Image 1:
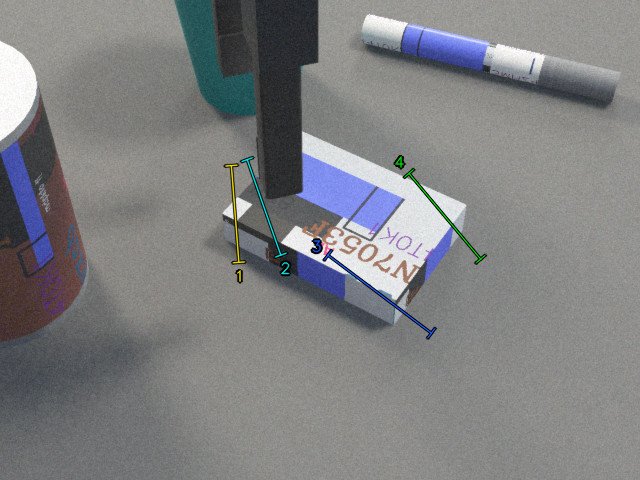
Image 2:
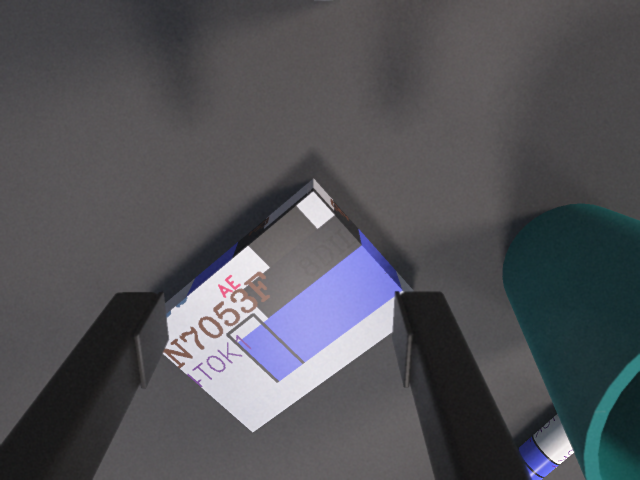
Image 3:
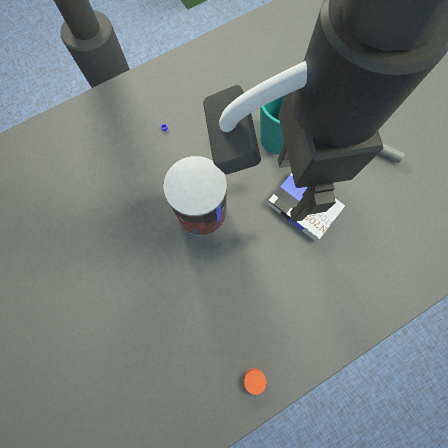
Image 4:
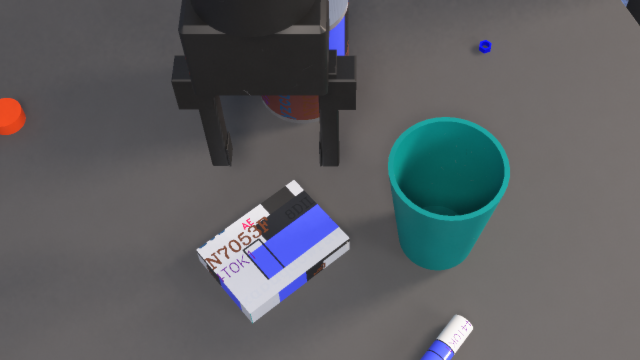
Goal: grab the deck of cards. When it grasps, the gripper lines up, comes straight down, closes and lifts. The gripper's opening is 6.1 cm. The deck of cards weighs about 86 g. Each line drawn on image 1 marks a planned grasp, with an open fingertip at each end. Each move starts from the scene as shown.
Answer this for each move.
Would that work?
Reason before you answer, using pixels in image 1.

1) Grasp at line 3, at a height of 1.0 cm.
Open fingertips: [327, 255] and [431, 333]
Way in: a finger hits the deck of cards at [299, 235].
Answer: No

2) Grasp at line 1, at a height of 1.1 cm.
Open fingertips: [231, 165] and [238, 262]
Way in: clear.
The fingers overlap it by 0.7 cm from their tips.
They meet a corner or a slope.
That's too steep for friction to hold.
Answer: No
